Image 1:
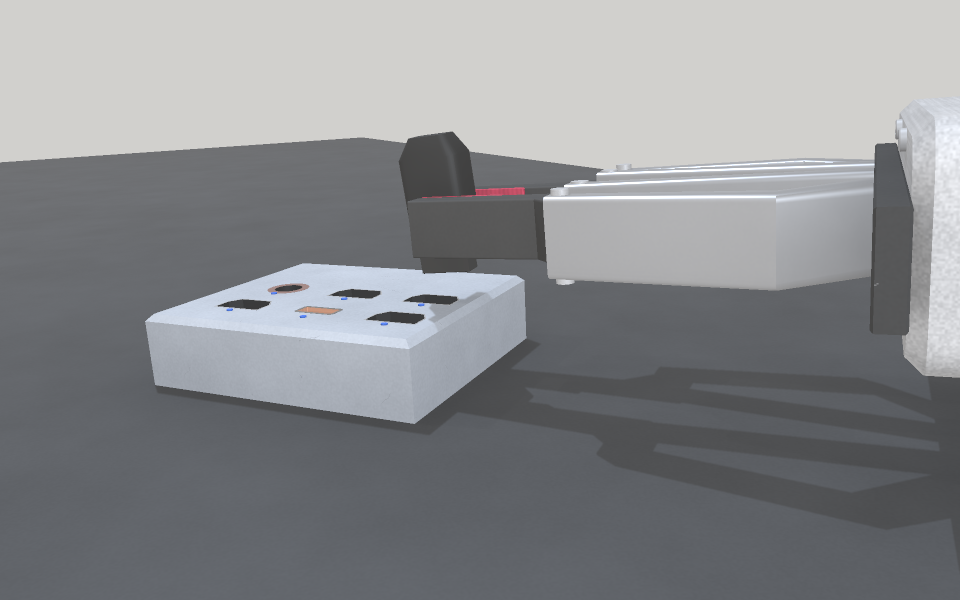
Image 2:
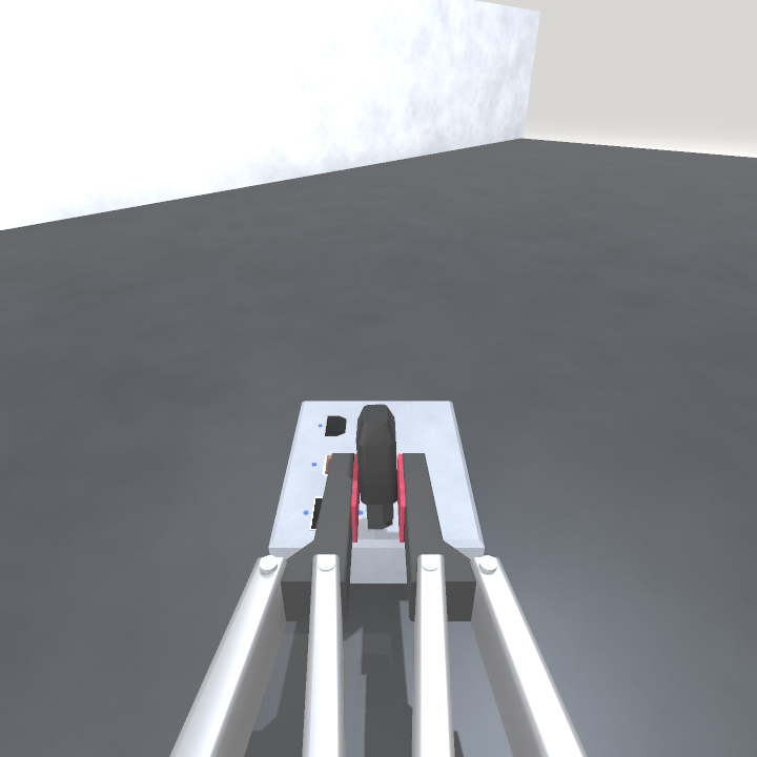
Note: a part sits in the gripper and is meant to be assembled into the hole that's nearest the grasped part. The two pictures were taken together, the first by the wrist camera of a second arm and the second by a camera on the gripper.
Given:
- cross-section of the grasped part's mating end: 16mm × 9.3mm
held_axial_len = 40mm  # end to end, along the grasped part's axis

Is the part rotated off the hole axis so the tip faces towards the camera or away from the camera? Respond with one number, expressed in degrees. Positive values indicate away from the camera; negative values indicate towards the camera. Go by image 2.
-5

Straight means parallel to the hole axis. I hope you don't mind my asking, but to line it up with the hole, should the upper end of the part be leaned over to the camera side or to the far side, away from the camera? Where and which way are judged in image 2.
Camera side

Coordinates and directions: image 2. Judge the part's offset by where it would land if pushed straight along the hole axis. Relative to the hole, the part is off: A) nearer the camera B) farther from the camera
A

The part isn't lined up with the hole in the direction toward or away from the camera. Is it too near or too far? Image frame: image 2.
Too near

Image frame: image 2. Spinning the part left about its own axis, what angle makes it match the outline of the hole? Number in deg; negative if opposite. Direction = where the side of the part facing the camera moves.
0

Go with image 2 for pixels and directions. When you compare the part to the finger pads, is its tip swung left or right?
right

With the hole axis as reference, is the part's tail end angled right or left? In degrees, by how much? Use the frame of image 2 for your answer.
3° left

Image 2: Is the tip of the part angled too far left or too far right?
Too far right

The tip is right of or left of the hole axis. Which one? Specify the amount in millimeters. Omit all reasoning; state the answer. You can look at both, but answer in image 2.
0.2 mm right

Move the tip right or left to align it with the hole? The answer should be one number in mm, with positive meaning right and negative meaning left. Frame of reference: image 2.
-0.2
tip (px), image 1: (452, 268)
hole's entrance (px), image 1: (433, 299)
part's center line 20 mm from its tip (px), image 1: (442, 204)
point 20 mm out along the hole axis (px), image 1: (429, 235)
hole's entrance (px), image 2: (380, 512)
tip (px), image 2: (380, 508)
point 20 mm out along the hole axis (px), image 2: (380, 474)
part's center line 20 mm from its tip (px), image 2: (378, 464)
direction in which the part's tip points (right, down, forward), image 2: [0.05, 0.90, 0.44]
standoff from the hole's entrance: 10.0 mm
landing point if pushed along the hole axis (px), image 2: (380, 527)
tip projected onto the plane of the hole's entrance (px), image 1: (454, 300)

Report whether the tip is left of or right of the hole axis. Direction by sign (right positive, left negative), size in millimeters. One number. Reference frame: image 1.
6.6

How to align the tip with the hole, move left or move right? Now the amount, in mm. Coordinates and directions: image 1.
6.6 mm left
